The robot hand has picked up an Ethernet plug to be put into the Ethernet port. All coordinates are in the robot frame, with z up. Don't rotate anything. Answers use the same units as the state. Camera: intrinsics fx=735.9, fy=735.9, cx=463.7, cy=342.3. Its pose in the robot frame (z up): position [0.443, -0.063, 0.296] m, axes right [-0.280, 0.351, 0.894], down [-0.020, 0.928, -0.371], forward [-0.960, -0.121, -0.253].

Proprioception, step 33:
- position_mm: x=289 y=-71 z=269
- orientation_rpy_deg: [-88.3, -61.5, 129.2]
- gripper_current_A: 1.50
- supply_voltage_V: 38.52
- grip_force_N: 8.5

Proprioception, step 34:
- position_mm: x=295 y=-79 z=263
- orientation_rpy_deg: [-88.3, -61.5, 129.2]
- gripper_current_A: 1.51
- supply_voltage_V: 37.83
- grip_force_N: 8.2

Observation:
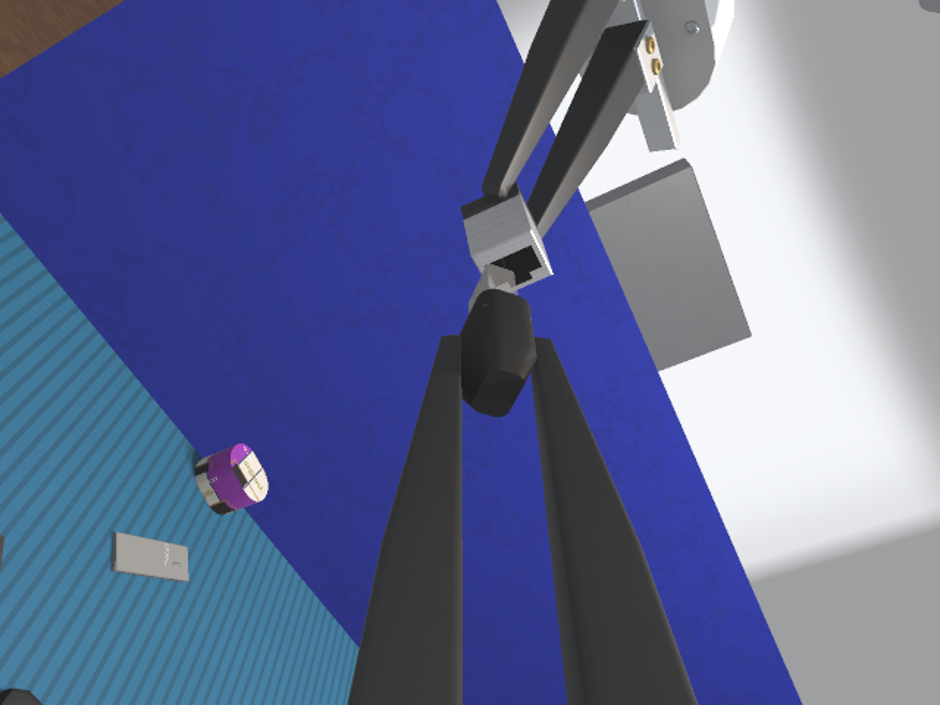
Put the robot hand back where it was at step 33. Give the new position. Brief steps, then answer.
Now at x=295 y=-79 z=263
Move by x=-6 y=8 z=6
x: 295 - 6 = 289
y: -79 + 8 = -71
z: 263 + 6 = 269
Final answer: x=289 y=-71 z=269
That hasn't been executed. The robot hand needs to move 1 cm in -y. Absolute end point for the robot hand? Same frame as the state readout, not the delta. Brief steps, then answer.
Now at x=295 y=-79 z=263
Move by x=0 y=-10 z=0
x: 295 + 0 = 295
y: -79 - 10 = -89
z: 263 + 0 = 263
Final answer: x=295 y=-89 z=263
